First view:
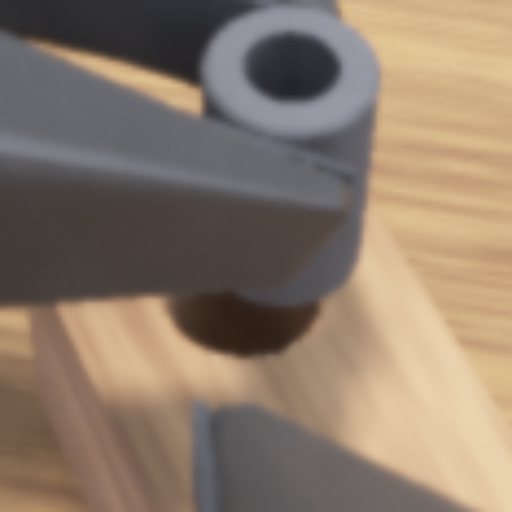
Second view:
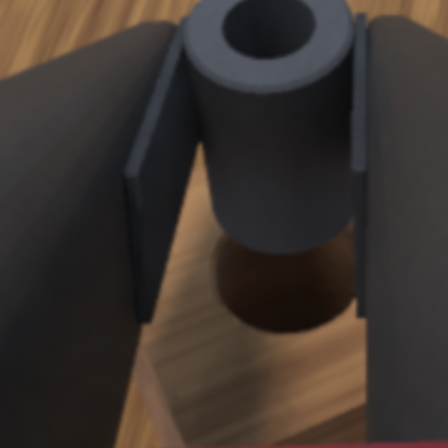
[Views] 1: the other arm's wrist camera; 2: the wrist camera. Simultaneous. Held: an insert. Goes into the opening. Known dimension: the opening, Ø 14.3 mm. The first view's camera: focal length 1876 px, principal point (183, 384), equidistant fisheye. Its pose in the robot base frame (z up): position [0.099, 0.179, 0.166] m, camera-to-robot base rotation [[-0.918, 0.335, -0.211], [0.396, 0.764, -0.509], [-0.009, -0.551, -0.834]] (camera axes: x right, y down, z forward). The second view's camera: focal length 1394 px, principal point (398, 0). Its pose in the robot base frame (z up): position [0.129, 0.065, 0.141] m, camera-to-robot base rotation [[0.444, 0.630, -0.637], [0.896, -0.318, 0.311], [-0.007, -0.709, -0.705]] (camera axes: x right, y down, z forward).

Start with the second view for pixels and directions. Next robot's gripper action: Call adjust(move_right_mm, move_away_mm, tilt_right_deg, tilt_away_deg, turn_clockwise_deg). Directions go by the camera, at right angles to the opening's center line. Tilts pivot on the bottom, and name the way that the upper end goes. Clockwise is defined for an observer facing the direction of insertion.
adjust(-0.4, -3.2, 0, 0, 0)
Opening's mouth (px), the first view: (243, 289)
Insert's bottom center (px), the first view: (281, 241)
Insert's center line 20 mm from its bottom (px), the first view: (290, 85)
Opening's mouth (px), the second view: (289, 265)
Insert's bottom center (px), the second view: (286, 191)
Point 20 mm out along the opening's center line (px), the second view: (275, 130)
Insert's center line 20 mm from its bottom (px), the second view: (270, 43)
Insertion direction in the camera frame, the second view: [0.01, 0.71, 0.71]
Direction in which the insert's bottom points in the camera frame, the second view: [0.01, 0.71, 0.70]
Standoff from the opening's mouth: 7.2 mm
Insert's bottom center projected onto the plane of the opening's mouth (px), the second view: (290, 237)
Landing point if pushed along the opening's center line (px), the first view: (279, 290)
